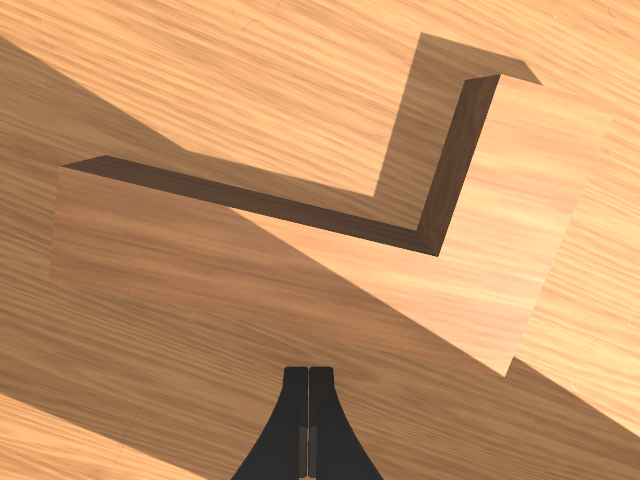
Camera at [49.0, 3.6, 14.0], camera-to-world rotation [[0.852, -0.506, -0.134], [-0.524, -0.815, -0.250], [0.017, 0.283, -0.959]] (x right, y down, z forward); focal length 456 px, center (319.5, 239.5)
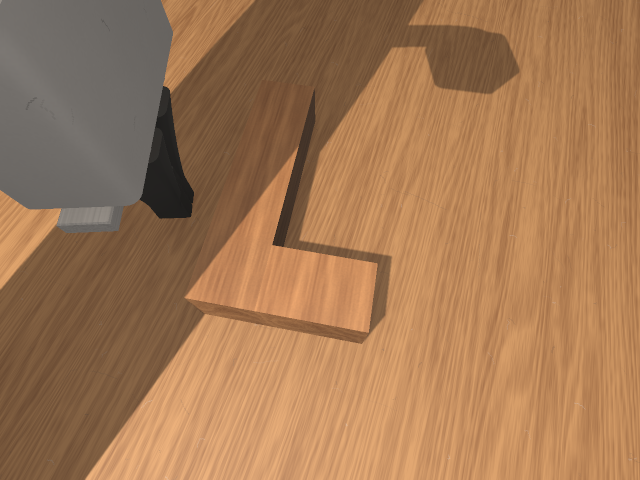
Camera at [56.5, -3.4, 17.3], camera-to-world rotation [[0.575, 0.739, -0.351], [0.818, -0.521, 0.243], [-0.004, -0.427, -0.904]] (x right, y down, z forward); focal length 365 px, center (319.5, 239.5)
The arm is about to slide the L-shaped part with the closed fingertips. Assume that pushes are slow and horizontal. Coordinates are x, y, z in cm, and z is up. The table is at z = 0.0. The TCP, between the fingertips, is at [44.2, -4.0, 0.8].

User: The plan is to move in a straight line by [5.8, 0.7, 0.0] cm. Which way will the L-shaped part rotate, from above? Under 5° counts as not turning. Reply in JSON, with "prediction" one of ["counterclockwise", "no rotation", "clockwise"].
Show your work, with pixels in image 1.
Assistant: The push goes from [308, 388] to [454, 284].
In image 1, it goes mostly right.
The center of mass is at [352, 241]. Projected to the push's height, it's at [351, 236].
The push's line passes below the center of mass.
Pushing right, below the center of mass, turns it counterclockwise.
Answer: {"prediction": "counterclockwise"}

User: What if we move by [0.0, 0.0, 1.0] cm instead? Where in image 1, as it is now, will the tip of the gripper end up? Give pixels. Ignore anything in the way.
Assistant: [308, 407]

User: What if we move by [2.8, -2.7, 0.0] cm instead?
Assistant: [420, 408]
